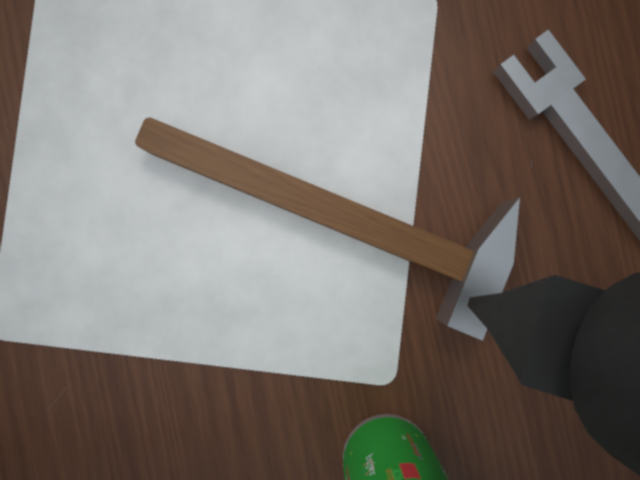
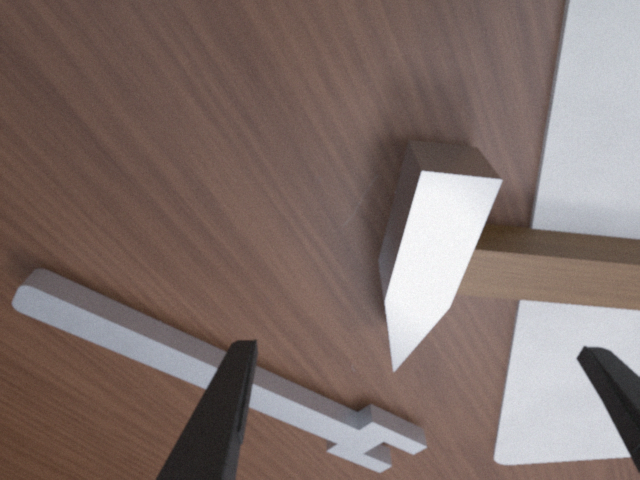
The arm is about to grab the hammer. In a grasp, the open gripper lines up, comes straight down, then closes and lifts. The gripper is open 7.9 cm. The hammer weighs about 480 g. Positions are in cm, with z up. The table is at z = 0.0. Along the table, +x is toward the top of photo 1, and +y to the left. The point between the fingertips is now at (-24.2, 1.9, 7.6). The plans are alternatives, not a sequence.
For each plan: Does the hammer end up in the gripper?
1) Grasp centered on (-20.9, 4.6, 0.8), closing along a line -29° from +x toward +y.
Yes
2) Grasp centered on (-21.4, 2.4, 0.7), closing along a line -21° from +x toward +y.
No
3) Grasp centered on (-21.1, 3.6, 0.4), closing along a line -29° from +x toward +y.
No
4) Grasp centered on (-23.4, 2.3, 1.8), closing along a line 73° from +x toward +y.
Yes
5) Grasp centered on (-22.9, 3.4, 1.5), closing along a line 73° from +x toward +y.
Yes
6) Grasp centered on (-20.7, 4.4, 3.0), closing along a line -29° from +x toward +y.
No
